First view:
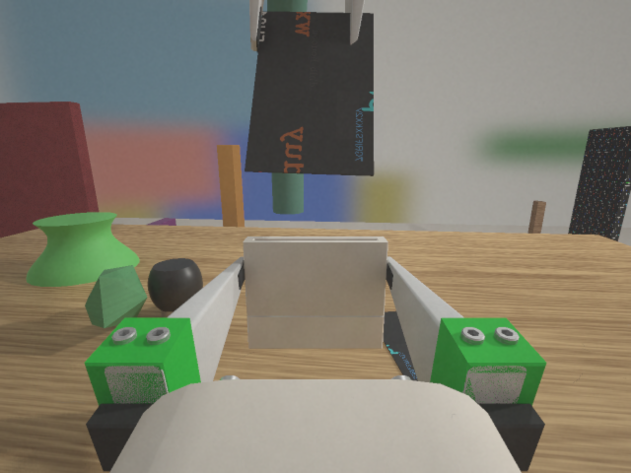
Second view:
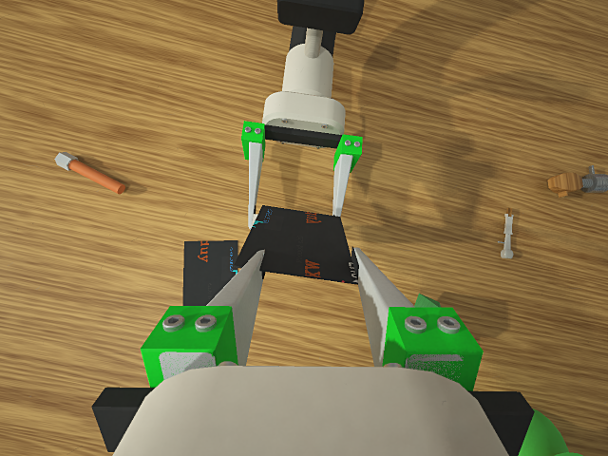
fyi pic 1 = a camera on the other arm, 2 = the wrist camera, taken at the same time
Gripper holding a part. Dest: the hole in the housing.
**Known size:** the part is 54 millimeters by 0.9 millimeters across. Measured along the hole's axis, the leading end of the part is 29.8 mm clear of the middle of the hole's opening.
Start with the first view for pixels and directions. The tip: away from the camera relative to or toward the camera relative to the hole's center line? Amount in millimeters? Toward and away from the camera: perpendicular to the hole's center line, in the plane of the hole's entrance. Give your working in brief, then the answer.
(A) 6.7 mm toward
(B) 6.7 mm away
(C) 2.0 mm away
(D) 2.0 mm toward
Tip at x=308, y=173, hole at x=315, y=239
Gap along the axis ≈ 29.8 mm
Pushed straight in, it lands at x=309, y=242
Its miss has a component of 3.7 px toward the camera
Scale that way ≈ 0.55 px/mm
Offset = 3.7 / 0.55 = 6.7 mm
Answer: A
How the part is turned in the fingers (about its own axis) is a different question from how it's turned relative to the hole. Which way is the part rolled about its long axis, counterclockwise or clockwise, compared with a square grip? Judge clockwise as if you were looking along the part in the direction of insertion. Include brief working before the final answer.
Across its tip, its midline runs from x=247, y=171 to x=370, y=175
Square in the fingers, that would run from x=246, y=167 to x=368, y=180
So it's rolled about 9° clockwise
Answer: Clockwise
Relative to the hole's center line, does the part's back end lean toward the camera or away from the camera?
Away
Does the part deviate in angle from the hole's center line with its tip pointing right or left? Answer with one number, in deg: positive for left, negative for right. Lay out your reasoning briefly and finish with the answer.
Tip at x=308, y=173
50 mm back along its center line: x=314, y=74
If it were straight, that would be at x=308, y=40
The difference has a component of 6.1 px right
At about 2.38 px/mm, that's 6.1 / 2.38 = 2.6 mm
Its back end leans asin(2.6 / 50) = 3° that way, so its tip points left
Answer: 3
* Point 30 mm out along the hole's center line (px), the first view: x=315, y=172
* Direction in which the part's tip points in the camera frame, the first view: [-0.05, 0.96, -0.26]
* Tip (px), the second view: x=301, y=211
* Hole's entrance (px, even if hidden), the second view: x=294, y=225
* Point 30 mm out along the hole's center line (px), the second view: x=296, y=220
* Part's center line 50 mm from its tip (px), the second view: x=299, y=241
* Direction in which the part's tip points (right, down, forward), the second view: [0.02, -0.37, 0.93]
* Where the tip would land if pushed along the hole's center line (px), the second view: x=298, y=217
